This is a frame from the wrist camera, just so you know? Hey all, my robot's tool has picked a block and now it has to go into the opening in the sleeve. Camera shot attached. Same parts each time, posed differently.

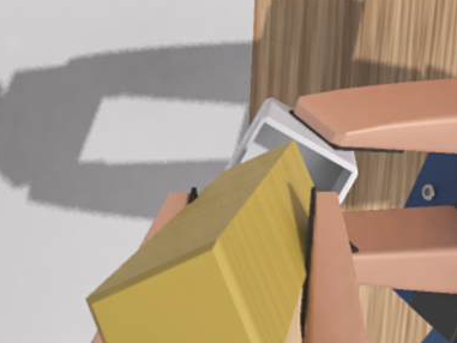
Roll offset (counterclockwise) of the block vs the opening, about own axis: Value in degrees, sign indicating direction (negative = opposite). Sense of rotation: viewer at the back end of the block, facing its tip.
-36
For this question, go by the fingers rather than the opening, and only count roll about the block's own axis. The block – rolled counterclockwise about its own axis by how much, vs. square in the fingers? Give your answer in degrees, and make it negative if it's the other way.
24
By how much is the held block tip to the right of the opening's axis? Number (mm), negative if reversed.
-1.7
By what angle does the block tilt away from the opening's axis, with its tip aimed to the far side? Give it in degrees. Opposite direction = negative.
4
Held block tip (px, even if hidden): [274, 191]
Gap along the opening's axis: 9.0 mm

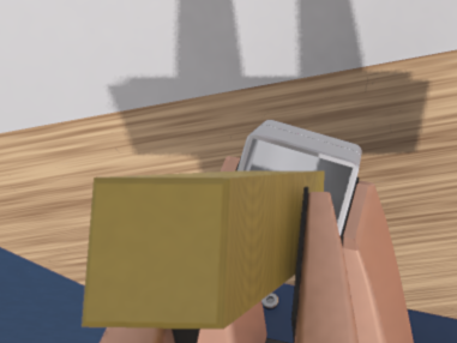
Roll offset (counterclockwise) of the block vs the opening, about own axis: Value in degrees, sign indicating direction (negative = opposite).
16
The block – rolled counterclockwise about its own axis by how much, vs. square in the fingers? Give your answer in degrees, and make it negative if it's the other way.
0
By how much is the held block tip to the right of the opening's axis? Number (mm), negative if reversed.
0.0
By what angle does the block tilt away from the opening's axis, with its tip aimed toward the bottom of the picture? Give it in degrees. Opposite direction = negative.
9
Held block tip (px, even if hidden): [285, 211]
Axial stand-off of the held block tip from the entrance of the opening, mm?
Hard to tell from nearly end-on: probably 0 to 14 mm. A look from the side would settle it.

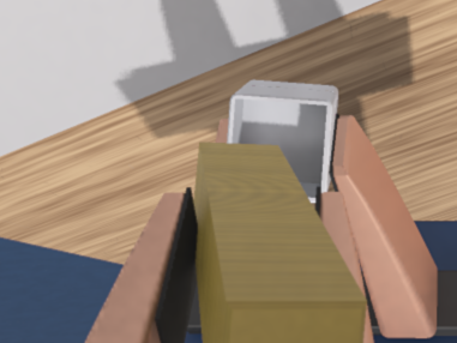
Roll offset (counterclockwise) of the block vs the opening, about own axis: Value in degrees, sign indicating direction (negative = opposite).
-1
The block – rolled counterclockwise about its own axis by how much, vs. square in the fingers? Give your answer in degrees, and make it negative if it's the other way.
-6
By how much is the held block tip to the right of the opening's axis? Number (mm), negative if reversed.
-4.6
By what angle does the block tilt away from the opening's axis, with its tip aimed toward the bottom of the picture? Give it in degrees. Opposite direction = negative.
-1
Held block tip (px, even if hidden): [235, 182]
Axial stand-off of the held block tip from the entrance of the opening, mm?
Hard to tell from nearly end-on: probably 17 to 39 mm. A look from the side would settle it.

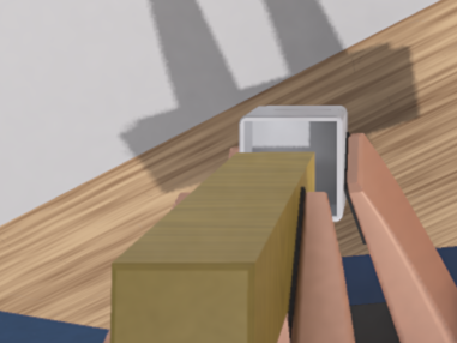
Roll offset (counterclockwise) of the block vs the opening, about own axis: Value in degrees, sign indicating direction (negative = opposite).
0
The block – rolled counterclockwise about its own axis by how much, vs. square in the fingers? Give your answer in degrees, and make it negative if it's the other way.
0
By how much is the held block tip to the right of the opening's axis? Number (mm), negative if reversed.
0.0
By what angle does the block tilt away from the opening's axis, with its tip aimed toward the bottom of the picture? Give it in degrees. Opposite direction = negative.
0
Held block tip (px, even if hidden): [276, 191]
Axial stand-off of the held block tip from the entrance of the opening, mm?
Hard to tell from nearly end-on: probably 15 to 37 mm. A look from the side would settle it.

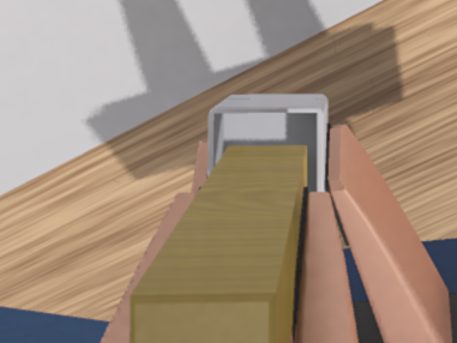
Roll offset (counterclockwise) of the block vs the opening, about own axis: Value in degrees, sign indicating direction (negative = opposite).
0
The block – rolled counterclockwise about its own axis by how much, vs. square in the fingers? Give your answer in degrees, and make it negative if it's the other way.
0
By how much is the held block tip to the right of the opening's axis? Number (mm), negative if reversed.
1.3
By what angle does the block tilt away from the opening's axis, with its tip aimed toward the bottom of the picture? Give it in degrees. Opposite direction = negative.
-2
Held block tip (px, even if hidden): [268, 184]
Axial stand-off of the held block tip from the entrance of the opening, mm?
Hard to tell from nearly end-on: probably 0 to 16 mm. A look from the side would settle it.

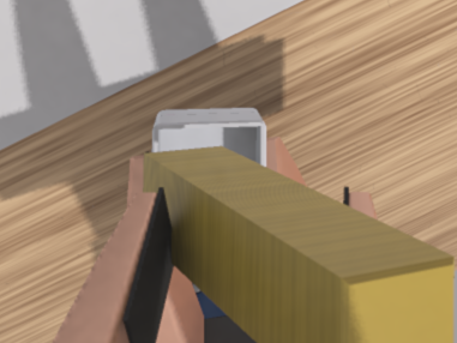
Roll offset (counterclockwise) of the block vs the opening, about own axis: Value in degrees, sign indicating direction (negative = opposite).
0
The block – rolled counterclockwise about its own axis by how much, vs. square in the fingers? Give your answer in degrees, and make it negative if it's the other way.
-1
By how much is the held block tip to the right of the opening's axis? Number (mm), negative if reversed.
-5.7
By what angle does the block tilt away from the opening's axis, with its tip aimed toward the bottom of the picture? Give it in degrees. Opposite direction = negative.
-2
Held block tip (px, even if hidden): [181, 189]
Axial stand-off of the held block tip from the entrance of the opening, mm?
Hard to tell from nearly end-on: probably 3 to 23 mm. A look from the side would settle it.

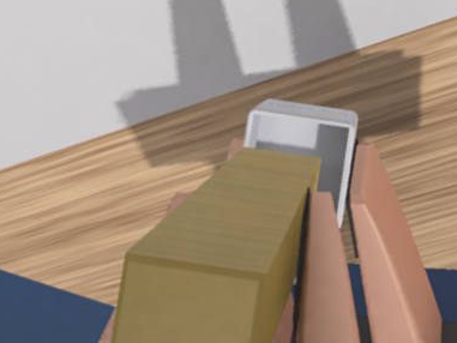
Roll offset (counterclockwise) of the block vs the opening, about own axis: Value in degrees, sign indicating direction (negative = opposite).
0
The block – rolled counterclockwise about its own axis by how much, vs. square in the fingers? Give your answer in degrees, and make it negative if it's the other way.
-8
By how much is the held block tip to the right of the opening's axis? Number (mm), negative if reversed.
-1.5
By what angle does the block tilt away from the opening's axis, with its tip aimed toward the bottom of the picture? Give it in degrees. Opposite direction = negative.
0
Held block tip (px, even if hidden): [277, 191]
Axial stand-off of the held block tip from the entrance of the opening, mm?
Hard to tell from nearly end-on: probably 7 to 28 mm. A look from the side would settle it.

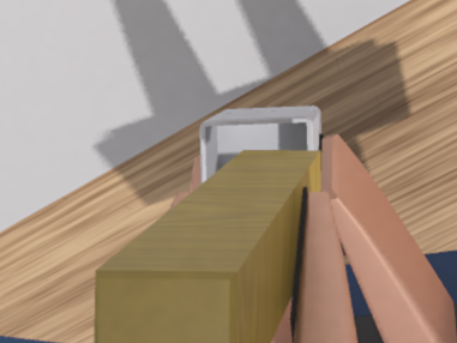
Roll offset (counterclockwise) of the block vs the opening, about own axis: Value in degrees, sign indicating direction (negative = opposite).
-2
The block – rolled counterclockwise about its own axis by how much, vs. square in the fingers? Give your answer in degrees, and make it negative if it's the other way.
0
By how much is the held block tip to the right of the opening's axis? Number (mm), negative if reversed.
6.4
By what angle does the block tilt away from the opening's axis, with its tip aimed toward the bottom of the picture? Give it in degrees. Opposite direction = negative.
-1
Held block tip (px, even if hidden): [282, 189]
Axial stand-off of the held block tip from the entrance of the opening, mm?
Hard to tell from nearly end-on: probably 0 to 19 mm. A look from the side would settle it.
